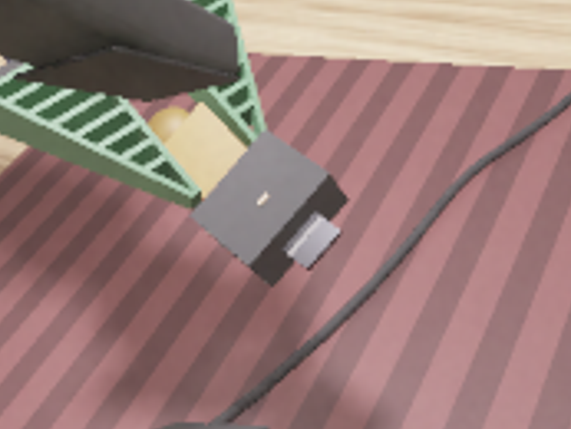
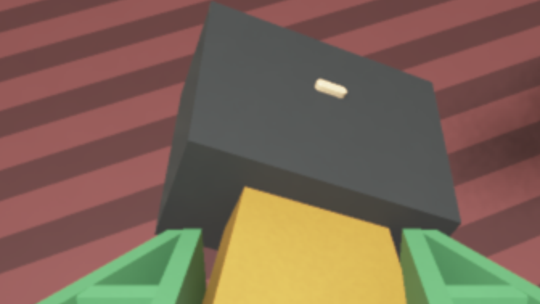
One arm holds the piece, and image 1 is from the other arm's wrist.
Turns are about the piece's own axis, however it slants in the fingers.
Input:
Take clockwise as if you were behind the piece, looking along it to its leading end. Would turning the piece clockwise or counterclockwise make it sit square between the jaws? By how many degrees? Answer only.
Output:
22 degrees counterclockwise
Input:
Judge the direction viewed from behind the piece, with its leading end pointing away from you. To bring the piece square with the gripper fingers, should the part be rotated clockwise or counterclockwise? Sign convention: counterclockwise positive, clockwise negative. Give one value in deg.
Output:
22
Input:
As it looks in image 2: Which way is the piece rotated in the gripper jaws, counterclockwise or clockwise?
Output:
Clockwise
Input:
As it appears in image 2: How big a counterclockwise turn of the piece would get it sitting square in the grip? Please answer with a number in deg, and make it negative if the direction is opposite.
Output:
22
